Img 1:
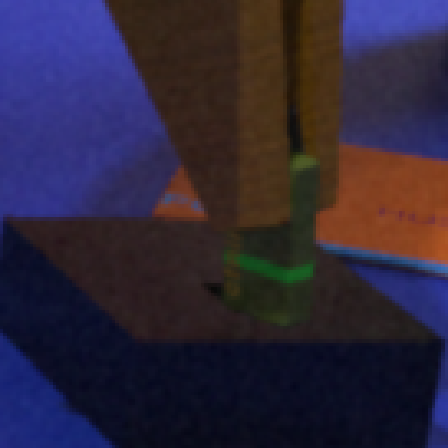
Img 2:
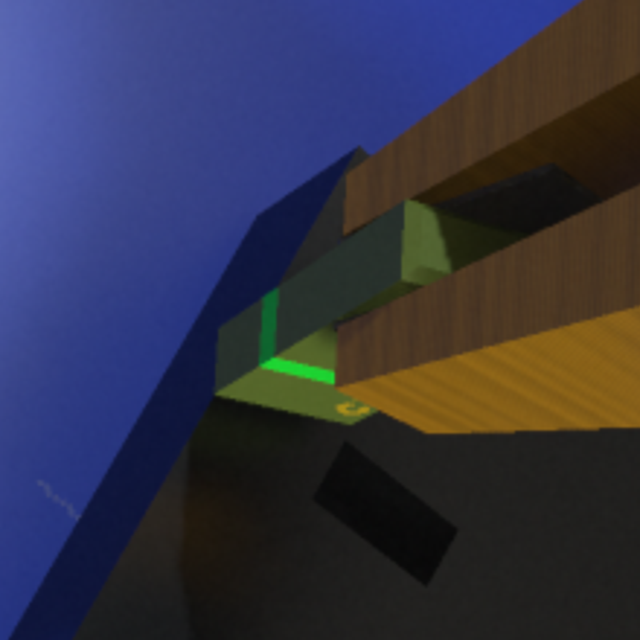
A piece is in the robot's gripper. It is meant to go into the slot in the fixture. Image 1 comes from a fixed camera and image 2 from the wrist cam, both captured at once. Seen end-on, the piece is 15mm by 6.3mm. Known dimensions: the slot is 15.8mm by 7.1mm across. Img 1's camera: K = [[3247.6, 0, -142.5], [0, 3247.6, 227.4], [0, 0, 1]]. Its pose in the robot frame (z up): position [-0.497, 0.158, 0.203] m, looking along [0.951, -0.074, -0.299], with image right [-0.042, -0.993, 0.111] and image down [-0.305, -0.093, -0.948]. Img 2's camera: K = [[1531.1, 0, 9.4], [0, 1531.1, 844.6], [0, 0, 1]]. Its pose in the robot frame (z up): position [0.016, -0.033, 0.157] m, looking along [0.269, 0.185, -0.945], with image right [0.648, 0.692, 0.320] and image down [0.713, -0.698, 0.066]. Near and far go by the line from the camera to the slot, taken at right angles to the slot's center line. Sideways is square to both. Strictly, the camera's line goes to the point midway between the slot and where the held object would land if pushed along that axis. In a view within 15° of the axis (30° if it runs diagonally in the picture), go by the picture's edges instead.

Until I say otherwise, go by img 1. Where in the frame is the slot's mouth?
[235, 298]
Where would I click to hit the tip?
[265, 316]
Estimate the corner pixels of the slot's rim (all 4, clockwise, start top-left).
[200, 283], [235, 283], [271, 313], [235, 313]
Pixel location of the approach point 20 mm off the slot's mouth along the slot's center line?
[251, 193]
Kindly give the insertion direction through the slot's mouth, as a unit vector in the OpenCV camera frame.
[-0.11, 0.95, 0.30]
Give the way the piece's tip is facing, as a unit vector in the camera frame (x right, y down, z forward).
[-0.01, 0.94, 0.34]
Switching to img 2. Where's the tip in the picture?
[280, 380]
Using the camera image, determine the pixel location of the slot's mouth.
[386, 514]
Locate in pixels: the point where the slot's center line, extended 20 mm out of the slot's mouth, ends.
[511, 483]
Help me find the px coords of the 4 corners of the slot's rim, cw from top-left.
[345, 439], [459, 529], [426, 587], [311, 499]
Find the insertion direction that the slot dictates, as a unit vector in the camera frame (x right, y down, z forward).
[-0.32, -0.07, 0.95]
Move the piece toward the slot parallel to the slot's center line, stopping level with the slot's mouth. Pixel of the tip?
[264, 387]
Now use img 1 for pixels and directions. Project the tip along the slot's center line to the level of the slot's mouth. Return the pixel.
[263, 332]
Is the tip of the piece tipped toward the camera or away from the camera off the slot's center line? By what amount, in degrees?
Away, 3.0°
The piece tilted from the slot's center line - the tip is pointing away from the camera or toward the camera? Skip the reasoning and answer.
Away
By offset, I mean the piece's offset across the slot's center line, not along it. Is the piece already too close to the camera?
Yes
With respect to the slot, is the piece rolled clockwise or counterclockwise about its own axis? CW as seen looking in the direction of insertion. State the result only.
Counterclockwise
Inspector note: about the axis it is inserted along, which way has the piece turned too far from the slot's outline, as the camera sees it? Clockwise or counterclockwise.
counterclockwise
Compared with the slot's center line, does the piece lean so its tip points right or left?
Right
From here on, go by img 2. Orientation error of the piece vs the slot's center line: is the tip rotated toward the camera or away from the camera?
Toward
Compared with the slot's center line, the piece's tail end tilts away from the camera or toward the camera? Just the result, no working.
Away
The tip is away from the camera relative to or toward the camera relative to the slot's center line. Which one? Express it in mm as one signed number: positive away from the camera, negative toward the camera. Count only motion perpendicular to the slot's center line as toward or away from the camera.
-9.2
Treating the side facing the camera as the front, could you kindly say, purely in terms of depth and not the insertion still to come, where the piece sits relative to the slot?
In front of it
